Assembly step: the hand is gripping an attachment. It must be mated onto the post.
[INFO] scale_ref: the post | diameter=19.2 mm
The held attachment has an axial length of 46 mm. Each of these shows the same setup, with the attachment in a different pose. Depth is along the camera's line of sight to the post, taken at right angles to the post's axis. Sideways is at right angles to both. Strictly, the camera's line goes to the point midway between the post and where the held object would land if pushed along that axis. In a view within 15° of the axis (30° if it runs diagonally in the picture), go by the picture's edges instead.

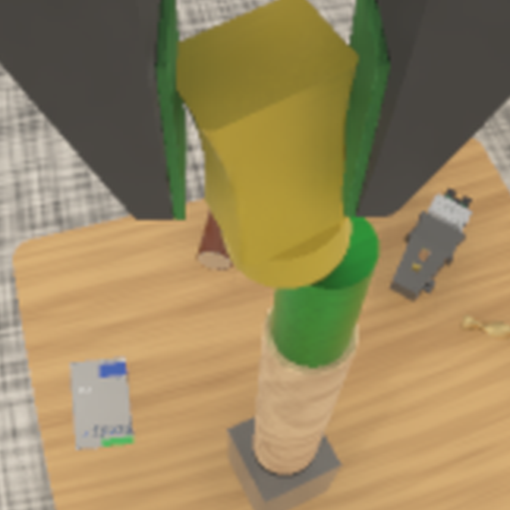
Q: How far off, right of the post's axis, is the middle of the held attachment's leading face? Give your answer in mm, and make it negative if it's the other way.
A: -8
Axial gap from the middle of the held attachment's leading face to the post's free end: 4 mm

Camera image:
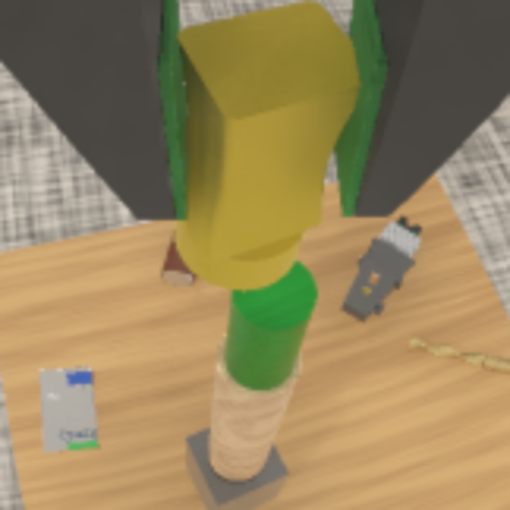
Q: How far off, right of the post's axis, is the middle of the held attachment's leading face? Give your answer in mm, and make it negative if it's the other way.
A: -9
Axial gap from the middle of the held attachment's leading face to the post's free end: 29 mm

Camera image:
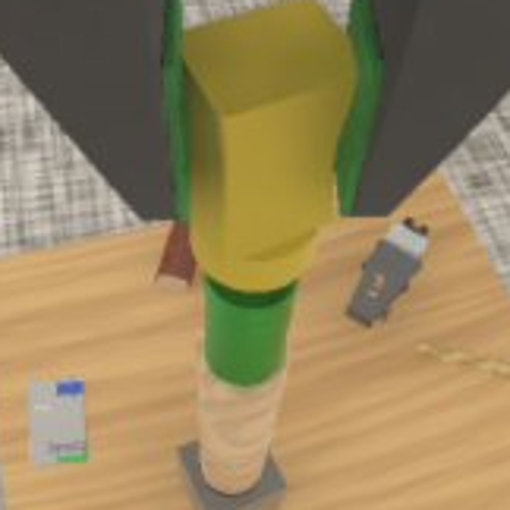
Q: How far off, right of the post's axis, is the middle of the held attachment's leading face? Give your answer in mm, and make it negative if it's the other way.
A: 0
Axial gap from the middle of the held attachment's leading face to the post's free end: 11 mm

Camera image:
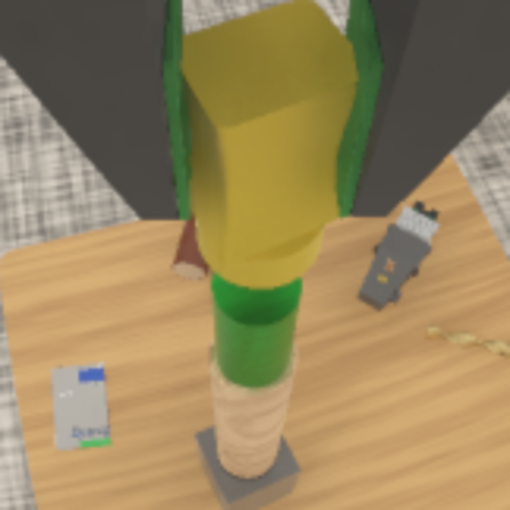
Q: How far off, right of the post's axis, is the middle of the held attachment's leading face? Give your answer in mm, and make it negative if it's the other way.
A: 0
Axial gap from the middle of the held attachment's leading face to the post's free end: 21 mm

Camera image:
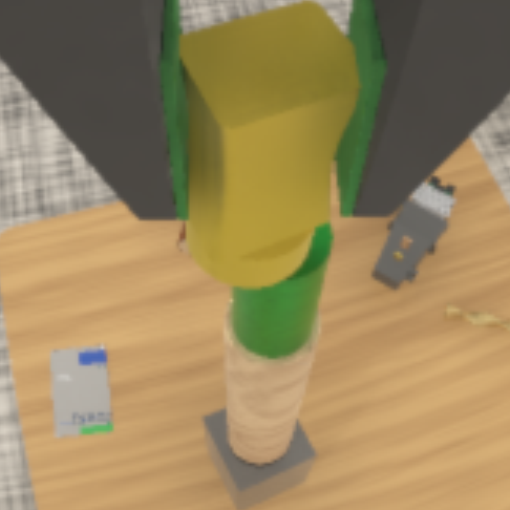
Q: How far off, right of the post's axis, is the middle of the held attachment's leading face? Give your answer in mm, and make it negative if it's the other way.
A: -6
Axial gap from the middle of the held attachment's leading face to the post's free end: 1 mm

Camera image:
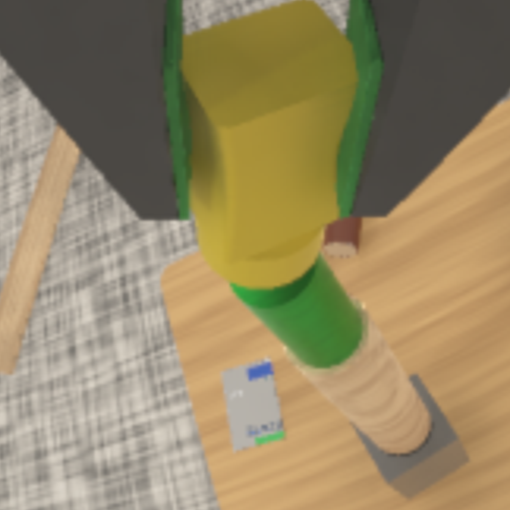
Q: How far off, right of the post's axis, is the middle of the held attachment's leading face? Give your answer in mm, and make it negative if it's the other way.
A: 2
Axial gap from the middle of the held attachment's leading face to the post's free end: 13 mm

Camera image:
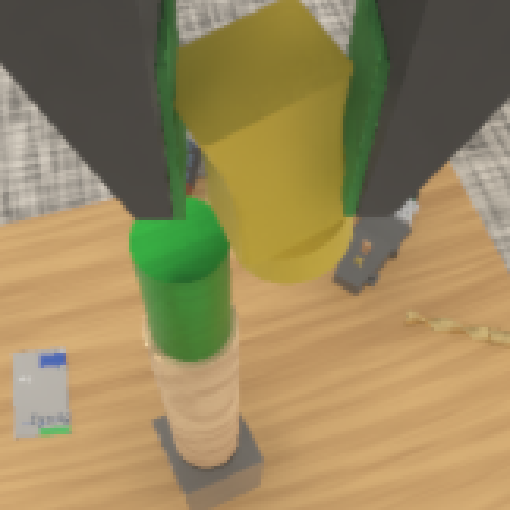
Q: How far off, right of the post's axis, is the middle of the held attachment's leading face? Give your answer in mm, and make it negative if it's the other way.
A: 21
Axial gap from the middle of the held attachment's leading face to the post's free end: 2 mm

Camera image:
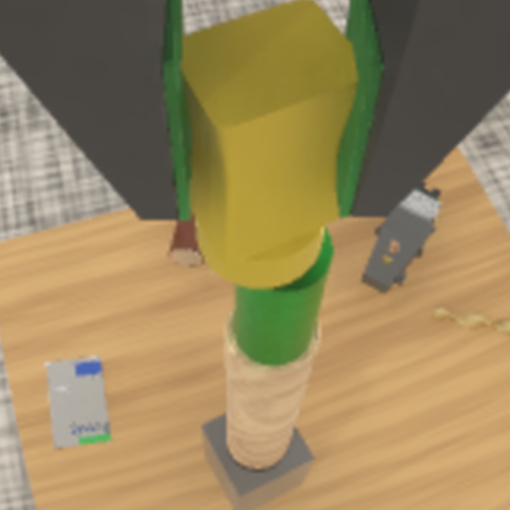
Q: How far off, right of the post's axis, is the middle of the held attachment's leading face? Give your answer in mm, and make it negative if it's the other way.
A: -5
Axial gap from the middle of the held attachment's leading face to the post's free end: 6 mm
